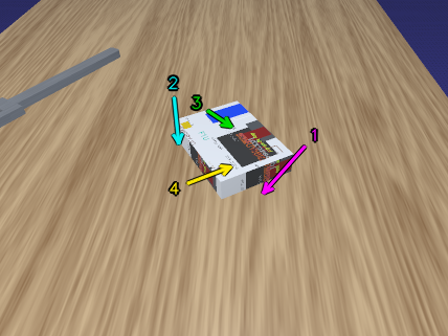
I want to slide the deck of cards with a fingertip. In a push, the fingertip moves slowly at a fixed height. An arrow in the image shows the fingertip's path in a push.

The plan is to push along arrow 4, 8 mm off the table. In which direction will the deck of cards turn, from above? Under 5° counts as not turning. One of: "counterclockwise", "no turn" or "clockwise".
counterclockwise
